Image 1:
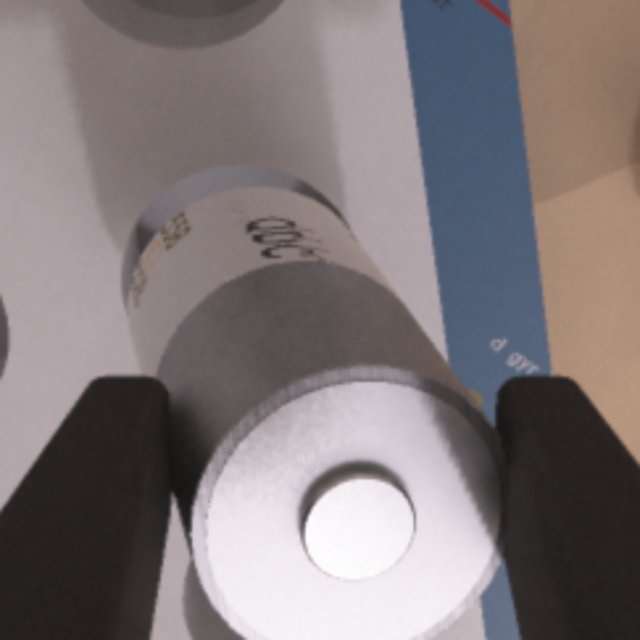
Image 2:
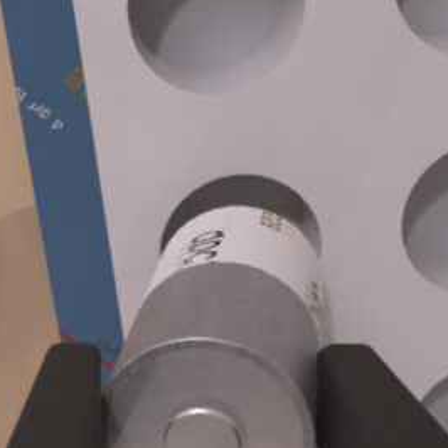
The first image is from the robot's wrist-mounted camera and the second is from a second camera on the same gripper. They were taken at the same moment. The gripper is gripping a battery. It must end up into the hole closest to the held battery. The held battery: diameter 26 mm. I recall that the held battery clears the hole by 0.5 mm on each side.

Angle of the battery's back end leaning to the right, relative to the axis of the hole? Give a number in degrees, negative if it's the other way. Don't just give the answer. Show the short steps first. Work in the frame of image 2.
Tip at (239, 284)
50 mm back along its center line: (203, 439)
If it were straight, that would be at (287, 445)
The difference has a component of 78.3 px to the left
At about 8.56 px/mm, that's 78.3 / 8.56 = 9.1 mm
Its back end leans asin(9.1 / 50) = 10° that way, so its tip points to the right
Final answer: -10

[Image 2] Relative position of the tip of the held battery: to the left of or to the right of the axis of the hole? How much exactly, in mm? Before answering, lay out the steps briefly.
Tip at (239, 284), hole at (240, 252)
Gap along the axis ≈ 11.0 mm
Pushed straight in, it lands at (231, 259)
Its miss has a component of 10.6 px to the left
Scale that way ≈ 6.06 px/mm
Offset = 10.6 / 6.06 = 1.7 mm
Final answer: Left, 1.7 mm

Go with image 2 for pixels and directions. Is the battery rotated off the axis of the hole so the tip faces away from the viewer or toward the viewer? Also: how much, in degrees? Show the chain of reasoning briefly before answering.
Tip at (239, 284)
50 mm back along its center line: (203, 439)
If it were straight, that would be at (287, 445)
The difference has a component of 24.8 px toward the viewer
At about 7.37 px/mm, that's 24.8 / 7.37 = 3.4 mm
Its back end leans asin(3.4 / 50) = 4° that way, so its tip points away from the viewer
Final answer: Away, 4°

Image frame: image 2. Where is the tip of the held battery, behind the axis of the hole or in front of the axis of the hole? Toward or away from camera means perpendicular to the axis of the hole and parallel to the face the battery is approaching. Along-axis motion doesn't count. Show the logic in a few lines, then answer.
Image 2: tip at (239, 284), hole at (240, 252)
Image 1: tip at (251, 305), hole at (242, 282)
Let g be the gap along the axis, d the offset away from image 2's camera, and s the offset to the right in image 2
s ≈ -1.7 mm
In image 2 it looks 4.7 mm out along the axis: 0.37 g + 0.93 d + 0.01 s = 4.7
In image 1 it looks 2.3 mm out along the axis: 0.33 g - 0.85 d + 0.42 s = 2.3
Solving: g = 11.0 mm, d = 0.7 mm
Final answer: Behind
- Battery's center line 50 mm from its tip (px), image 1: (356, 521)
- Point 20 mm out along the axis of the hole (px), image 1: (234, 348)
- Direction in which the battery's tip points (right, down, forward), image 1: [-0.19, -0.30, 0.93]
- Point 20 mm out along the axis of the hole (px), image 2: (255, 299)
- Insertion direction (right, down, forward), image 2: [0.01, -0.42, 0.91]
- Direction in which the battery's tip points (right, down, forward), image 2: [0.20, -0.41, 0.89]
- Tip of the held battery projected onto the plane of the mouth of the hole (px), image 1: (255, 271)

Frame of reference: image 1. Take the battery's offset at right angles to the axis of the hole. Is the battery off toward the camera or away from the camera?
toward the camera

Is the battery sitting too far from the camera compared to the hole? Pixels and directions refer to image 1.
No
